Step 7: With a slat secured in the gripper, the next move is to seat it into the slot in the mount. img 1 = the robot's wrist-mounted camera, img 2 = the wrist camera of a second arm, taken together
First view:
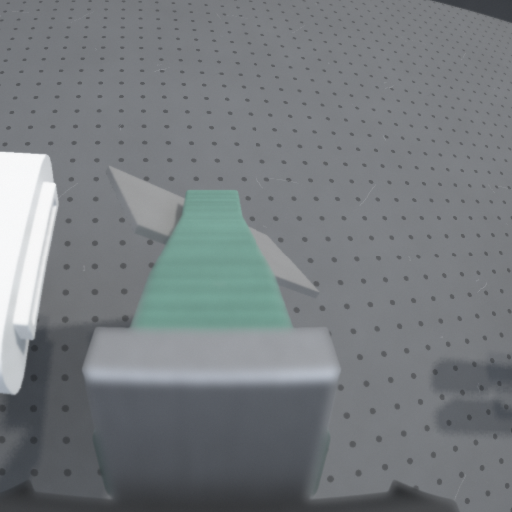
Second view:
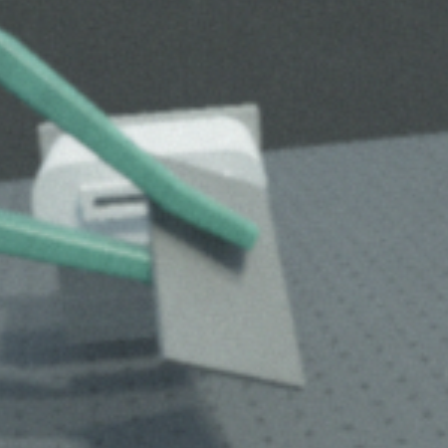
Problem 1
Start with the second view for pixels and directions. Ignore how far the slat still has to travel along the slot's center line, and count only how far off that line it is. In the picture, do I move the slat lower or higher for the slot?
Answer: Move it lower in the picture.
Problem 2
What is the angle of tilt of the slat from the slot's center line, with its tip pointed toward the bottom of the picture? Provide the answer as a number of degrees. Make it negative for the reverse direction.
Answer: -30.2
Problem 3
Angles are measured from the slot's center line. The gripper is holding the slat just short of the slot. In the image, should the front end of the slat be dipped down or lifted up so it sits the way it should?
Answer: down
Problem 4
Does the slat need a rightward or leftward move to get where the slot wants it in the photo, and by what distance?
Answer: Leftward, 14.2 mm
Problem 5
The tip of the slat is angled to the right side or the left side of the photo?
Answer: It is angled to the left side.
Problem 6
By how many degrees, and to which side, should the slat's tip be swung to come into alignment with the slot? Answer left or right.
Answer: 4.8 degrees, right
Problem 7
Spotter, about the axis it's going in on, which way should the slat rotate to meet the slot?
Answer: Counterclockwise
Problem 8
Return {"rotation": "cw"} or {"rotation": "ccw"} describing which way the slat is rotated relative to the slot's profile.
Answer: {"rotation": "cw"}
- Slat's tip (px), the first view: (119, 194)
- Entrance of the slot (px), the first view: (44, 257)
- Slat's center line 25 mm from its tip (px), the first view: (187, 222)
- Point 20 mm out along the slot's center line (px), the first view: (109, 262)
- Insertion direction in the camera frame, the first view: [-0.99, -0.08, -0.13]
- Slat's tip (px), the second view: (203, 171)
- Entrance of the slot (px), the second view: (157, 198)
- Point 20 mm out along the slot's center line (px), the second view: (156, 216)
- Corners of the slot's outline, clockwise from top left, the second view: (91, 198), (221, 186), (222, 198), (93, 210)
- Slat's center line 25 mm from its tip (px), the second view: (213, 233)
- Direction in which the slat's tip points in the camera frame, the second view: [-0.10, -0.74, 0.66]
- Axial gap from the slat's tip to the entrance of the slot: 21.3 mm
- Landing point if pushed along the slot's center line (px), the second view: (201, 154)
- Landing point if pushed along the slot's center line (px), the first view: (47, 189)
